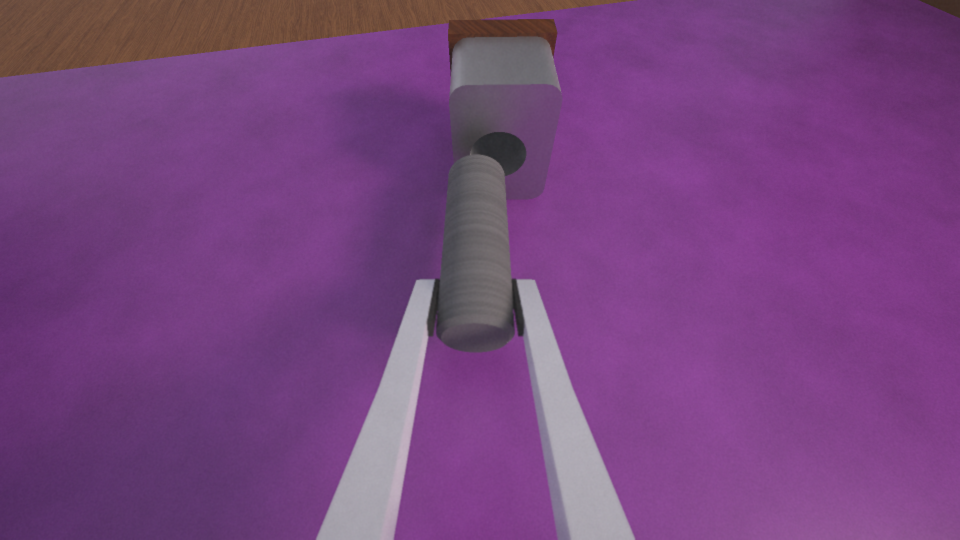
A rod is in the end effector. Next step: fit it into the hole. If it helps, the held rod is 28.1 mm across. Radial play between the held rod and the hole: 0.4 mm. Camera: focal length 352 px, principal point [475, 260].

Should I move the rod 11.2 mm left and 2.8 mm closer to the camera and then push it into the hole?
Not yet. That move goes the wrong way. Tilt the rod's back end 3° farther from the camera, pivoting on its tip. Shift the rod 11.2 mm right and 2.8 mm closer to the camera. Then slide it straight in.
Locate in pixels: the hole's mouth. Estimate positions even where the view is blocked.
[498, 156]
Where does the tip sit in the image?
[476, 175]
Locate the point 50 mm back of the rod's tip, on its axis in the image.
[475, 253]
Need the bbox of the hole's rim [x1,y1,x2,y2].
[470, 132, 526, 177]
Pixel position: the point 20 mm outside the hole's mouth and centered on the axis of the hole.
[499, 183]
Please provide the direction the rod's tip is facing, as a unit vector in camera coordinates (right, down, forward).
[0.01, -0.80, 0.60]
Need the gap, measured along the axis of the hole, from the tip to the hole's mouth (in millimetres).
10.8 mm
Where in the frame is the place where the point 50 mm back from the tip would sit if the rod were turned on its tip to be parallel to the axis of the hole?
[476, 257]
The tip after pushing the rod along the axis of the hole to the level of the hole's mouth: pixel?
[476, 161]
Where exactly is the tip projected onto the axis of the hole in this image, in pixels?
[498, 170]
